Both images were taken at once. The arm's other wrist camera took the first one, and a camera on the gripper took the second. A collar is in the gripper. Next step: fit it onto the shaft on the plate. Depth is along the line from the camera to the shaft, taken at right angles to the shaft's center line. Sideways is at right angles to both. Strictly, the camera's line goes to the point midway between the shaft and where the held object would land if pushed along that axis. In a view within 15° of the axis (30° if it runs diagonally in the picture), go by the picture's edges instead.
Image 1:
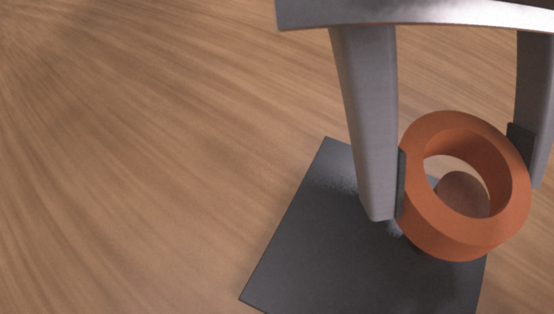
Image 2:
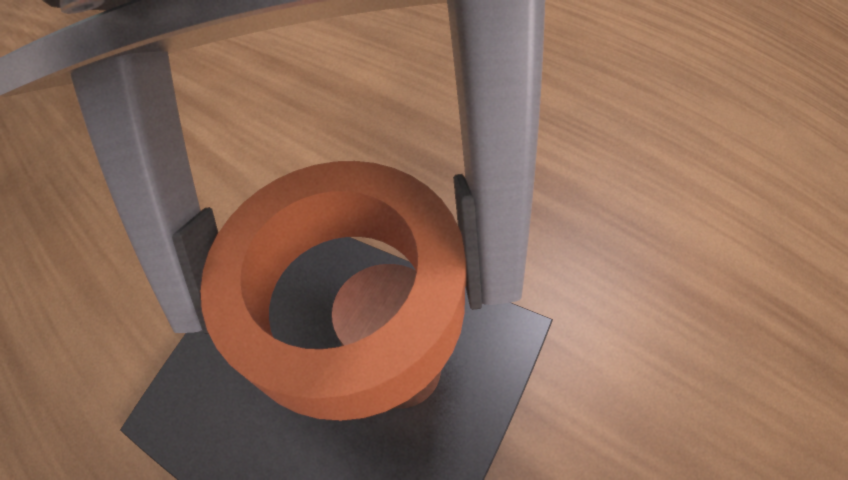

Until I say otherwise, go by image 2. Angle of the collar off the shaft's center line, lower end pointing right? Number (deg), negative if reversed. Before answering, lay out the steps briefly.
Lower end at (344, 302)
10 mm back along its center line: (330, 272)
If it were straight, that would be at (332, 270)
The difference has a component of 2.5 px left
At about 6.84 px/mm, that's 2.5 / 6.84 = 0.4 mm
Its top leans asin(0.4 / 10) = 2° that way, so its lower end points right
=> 2

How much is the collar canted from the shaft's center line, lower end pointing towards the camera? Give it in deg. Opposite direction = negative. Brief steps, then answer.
If it were straight, the collar would be seen about 30° from end-on
It's seen about 29° from end-on
Its top leans 30 - 29 = 1° towards the camera, so its lower end points away from the camera
=> -1
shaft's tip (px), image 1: (464, 197)
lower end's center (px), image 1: (451, 193)
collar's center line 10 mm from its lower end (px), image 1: (466, 175)
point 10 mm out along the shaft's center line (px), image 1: (480, 179)
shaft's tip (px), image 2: (386, 310)
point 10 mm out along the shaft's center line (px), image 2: (379, 280)
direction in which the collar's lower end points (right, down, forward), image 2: [0.07, 0.56, 0.83]
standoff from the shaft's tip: 3.5 mm
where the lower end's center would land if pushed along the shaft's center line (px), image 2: (347, 312)
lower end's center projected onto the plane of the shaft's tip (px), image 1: (446, 199)
